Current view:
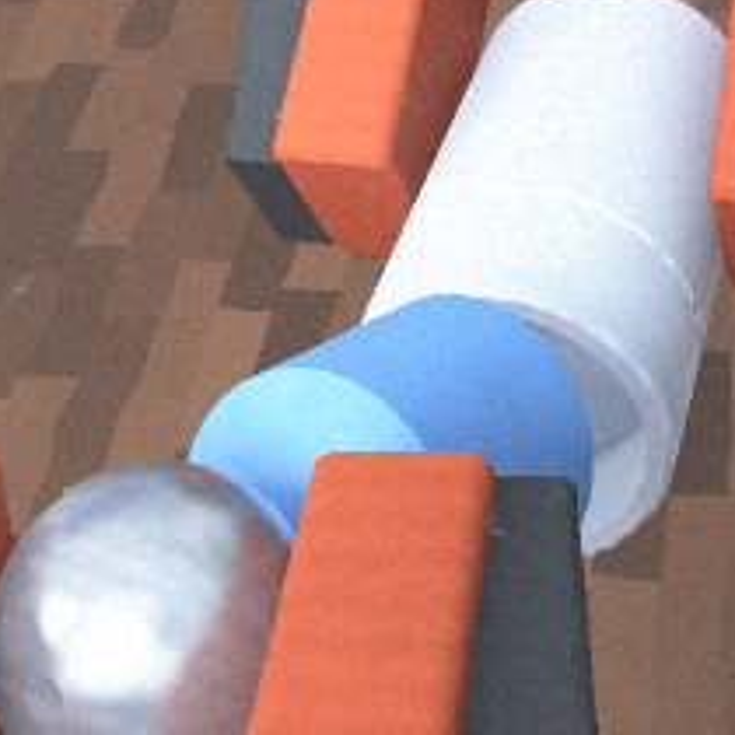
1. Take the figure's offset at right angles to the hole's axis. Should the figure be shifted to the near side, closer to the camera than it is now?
No
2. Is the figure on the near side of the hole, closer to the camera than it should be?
Yes
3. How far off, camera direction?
6.3 mm too close to the camera.
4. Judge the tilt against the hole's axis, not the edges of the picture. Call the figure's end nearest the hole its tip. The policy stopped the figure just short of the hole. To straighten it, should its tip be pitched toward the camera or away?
Its tip should be pitched toward the camera.
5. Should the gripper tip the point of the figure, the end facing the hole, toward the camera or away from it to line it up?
Toward the camera
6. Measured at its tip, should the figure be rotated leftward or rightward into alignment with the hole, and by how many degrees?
Leftward, 21°
